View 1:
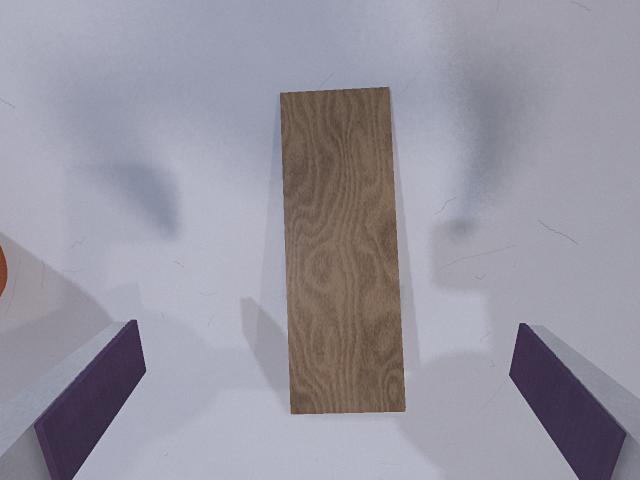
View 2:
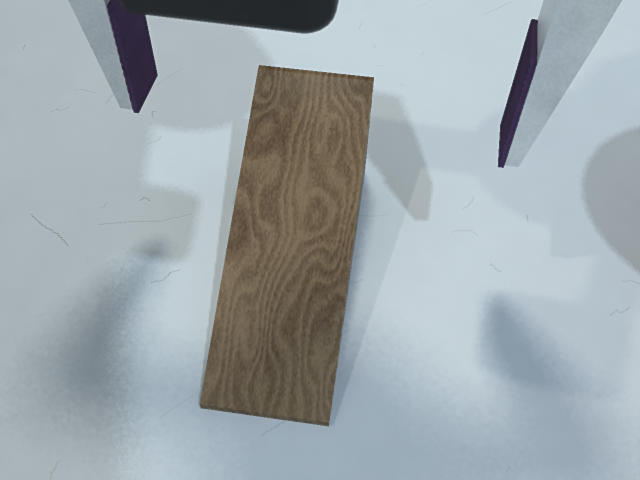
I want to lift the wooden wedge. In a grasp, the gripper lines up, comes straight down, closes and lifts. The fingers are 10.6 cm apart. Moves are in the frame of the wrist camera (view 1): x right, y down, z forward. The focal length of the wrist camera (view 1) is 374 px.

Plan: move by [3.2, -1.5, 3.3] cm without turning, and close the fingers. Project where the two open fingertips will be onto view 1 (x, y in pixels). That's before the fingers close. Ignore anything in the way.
[267, 279] and [553, 281]

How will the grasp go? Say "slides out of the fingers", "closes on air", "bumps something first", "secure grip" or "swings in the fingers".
secure grip
